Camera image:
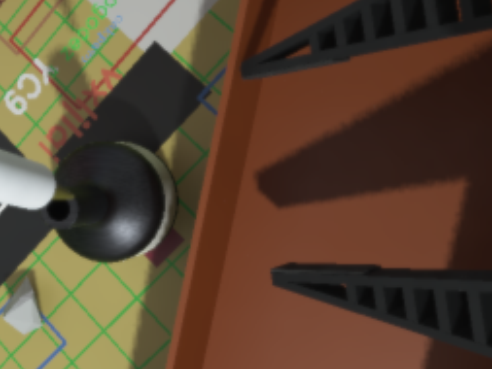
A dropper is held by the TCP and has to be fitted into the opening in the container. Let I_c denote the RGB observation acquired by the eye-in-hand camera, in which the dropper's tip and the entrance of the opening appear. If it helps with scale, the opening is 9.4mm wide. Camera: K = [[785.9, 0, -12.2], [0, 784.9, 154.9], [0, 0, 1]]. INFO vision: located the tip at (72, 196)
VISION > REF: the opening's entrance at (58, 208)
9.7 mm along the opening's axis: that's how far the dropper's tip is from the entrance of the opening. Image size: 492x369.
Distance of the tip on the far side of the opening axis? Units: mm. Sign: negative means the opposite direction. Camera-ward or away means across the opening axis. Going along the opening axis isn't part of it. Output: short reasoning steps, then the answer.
Tip at (72, 196), opening at (58, 208)
Gap along the axis ≈ 9.7 mm
Pushed straight in, it lands at (82, 195)
Its miss has a component of 26.0 px toward the camera
Scale that way ≈ 2.56 px/mm
Offset = 26.0 / 2.56 = 10.2 mm
Answer: -10.2
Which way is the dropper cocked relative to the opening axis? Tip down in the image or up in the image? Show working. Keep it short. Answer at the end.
Tip at (72, 196)
50 mm back along its center line: (4, 177)
If it were straight, that would be at (4, 204)
The difference has a component of 26.4 px up in the image
At about 3.43 px/mm, that's 26.4 / 3.43 = 7.7 mm
Its tail end leans asin(7.7 / 50) = 9° that way, so its tip points down in the image
Answer: down
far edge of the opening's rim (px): (46, 210)
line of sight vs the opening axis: 24°
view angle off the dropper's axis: 24°
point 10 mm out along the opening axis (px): (46, 210)
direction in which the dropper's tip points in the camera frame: [0.49, 0.15, 0.86]
